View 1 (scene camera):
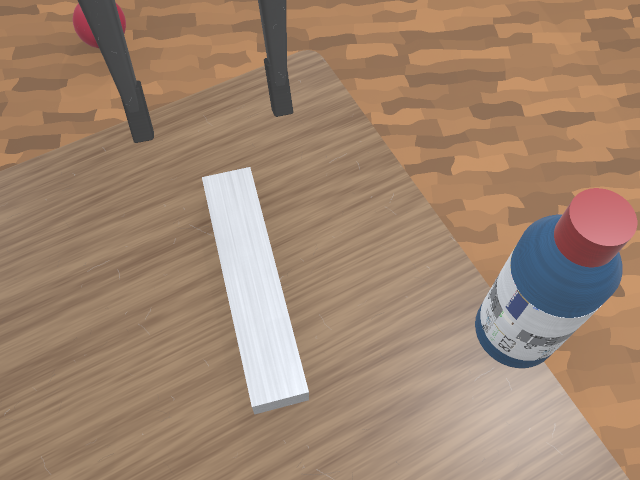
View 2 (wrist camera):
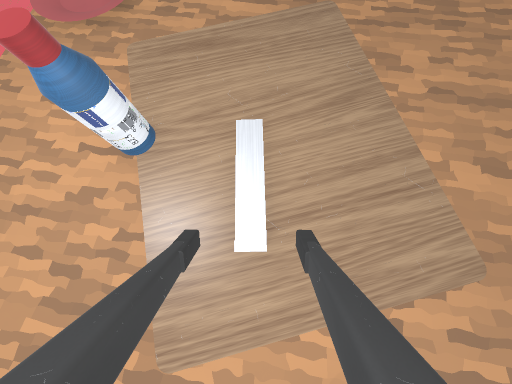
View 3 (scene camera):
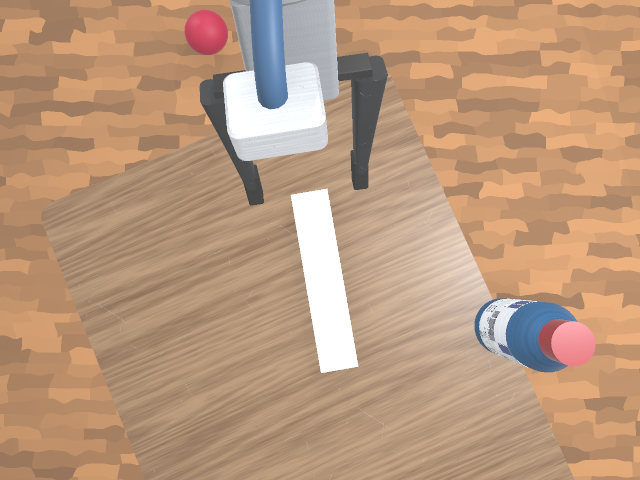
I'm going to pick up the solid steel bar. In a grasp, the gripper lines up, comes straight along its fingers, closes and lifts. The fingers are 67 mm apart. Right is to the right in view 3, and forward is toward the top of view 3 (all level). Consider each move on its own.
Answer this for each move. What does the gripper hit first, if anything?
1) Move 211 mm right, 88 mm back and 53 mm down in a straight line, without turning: The bottle
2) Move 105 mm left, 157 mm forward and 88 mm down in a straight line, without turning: The table
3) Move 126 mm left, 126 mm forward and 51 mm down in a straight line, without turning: The ball
